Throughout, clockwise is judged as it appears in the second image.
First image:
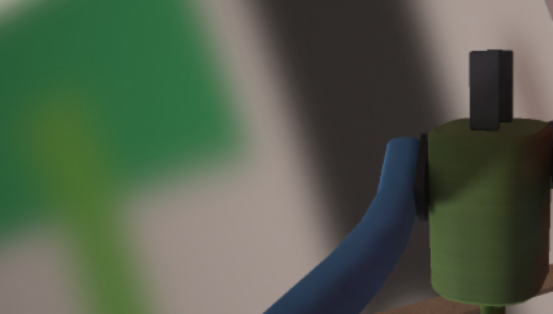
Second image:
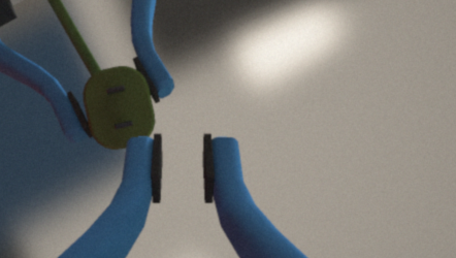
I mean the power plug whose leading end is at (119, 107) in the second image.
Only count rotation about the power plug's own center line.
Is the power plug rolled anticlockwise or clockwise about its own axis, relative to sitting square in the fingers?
clockwise
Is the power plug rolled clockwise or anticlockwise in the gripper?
clockwise
